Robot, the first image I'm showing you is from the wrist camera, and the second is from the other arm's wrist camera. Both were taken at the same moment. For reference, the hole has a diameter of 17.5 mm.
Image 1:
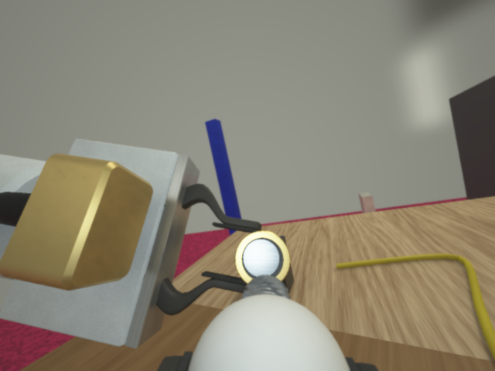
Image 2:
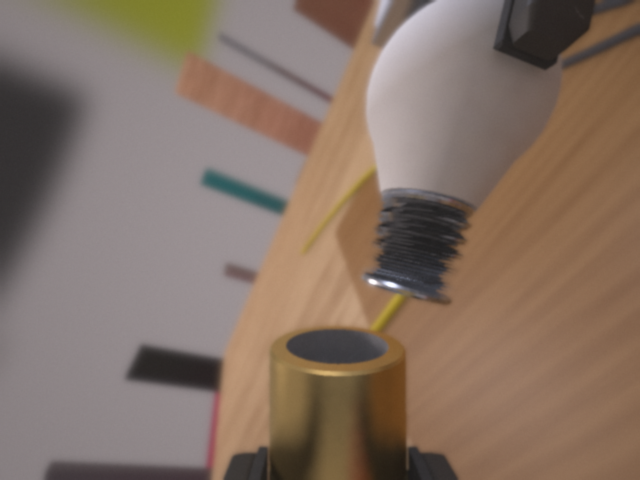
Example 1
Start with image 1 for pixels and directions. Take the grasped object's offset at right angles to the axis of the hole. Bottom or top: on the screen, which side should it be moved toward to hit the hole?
top
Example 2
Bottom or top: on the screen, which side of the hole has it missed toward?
bottom
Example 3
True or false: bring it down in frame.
False
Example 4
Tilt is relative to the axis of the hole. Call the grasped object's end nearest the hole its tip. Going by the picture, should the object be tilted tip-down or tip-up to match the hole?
tip-down
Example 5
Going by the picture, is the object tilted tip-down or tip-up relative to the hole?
tip-up
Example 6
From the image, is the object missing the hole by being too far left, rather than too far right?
No
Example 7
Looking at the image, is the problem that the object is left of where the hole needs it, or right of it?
It's right of it.
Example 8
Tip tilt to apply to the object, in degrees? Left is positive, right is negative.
+2°
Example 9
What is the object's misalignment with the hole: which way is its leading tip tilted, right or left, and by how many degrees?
Right, 2 degrees
